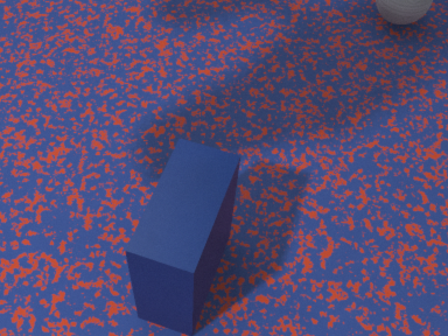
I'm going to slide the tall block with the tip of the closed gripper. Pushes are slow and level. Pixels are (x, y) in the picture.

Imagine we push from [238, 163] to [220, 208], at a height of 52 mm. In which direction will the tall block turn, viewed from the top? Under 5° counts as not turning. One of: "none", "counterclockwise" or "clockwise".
clockwise
